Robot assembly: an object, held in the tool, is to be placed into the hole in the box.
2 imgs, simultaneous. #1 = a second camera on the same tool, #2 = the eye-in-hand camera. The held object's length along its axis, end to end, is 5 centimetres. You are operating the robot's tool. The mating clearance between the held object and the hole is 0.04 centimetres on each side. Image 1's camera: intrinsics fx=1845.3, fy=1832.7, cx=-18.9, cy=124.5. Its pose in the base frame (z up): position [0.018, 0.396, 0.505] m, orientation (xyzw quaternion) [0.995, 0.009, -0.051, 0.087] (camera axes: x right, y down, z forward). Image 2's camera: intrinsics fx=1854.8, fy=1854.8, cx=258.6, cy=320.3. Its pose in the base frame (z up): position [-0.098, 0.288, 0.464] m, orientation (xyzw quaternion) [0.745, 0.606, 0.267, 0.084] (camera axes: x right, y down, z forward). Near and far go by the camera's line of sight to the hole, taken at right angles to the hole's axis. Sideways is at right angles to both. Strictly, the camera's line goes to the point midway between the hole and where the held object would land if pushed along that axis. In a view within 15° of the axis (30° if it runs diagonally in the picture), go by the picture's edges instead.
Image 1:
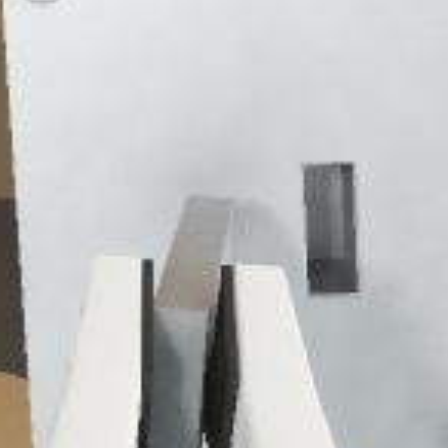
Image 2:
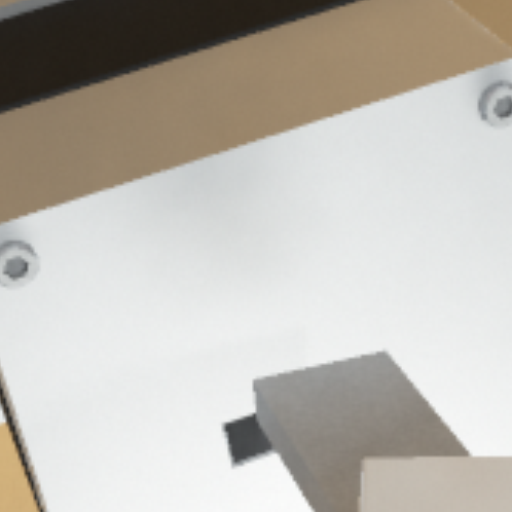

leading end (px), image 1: [205, 262]
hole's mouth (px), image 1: [330, 230]
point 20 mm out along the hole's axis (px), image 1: [343, 267]
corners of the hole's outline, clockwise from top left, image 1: [303, 166], [353, 164], [357, 293], [308, 295]
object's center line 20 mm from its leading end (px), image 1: [194, 307]
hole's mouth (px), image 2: [291, 423]
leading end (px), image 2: [321, 384]
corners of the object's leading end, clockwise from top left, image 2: [251, 378], [385, 349], [388, 390], [256, 420]
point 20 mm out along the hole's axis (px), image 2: [340, 501]
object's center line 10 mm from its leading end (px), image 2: [346, 419]
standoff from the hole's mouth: 18.7 mm
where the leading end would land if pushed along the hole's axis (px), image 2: [275, 317]
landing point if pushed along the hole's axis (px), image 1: [203, 228]
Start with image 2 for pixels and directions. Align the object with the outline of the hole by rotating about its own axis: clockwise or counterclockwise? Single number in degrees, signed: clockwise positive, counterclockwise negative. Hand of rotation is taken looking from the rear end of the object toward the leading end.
-7.0
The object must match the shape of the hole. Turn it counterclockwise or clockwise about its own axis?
counterclockwise
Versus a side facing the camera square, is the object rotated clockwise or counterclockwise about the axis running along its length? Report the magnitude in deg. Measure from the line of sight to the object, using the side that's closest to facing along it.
26.2 deg clockwise
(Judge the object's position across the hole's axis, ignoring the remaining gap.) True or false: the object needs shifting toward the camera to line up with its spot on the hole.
False
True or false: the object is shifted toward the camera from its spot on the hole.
True
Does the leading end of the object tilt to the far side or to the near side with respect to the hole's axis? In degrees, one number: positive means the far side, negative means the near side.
4.6
